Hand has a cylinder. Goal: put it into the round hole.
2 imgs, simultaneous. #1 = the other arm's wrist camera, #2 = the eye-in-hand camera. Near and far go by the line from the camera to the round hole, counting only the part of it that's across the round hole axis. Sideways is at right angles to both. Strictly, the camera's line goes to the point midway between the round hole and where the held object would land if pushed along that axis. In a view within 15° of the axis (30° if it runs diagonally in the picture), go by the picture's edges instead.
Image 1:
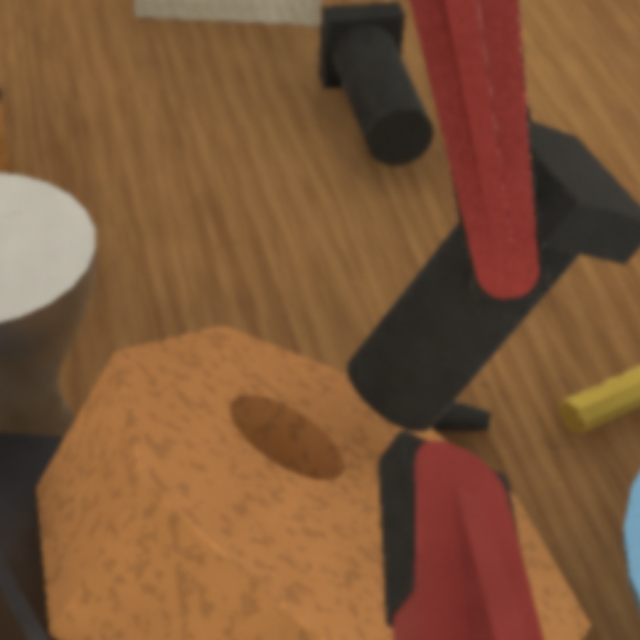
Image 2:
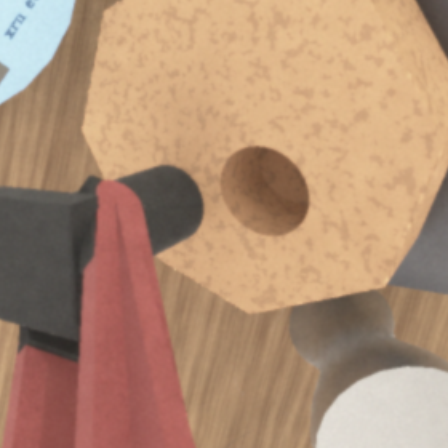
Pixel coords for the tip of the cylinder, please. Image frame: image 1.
(390, 392)
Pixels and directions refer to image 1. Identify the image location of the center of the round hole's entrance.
(287, 436)
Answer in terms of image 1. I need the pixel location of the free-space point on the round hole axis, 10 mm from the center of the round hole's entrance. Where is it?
(314, 395)
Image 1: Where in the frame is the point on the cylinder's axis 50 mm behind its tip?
(544, 205)
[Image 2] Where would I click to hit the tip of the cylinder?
(168, 203)
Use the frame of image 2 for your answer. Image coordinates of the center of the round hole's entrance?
(262, 191)
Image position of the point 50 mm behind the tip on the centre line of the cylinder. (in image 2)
(51, 251)
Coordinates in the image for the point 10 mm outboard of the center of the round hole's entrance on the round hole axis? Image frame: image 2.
(246, 203)
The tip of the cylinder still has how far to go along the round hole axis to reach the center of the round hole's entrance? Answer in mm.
11.8 mm
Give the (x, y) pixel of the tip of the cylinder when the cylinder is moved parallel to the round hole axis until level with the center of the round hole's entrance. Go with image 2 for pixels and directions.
(190, 189)
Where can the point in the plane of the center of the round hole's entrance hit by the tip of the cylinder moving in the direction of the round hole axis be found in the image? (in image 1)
(360, 438)
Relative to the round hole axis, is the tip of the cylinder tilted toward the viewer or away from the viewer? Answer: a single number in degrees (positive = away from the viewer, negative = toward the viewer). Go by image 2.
6.1
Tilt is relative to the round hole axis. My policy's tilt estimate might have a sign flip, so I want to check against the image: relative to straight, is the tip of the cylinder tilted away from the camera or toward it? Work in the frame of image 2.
The tip is tilted away from the camera.
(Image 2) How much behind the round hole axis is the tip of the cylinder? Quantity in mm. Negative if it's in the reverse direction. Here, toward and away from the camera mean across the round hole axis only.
19.2
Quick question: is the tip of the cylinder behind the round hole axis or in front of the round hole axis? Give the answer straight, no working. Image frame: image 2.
behind
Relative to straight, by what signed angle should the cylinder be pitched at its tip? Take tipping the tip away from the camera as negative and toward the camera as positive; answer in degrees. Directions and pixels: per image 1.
+6.3°
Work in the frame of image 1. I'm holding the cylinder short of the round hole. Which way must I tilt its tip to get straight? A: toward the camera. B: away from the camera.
A
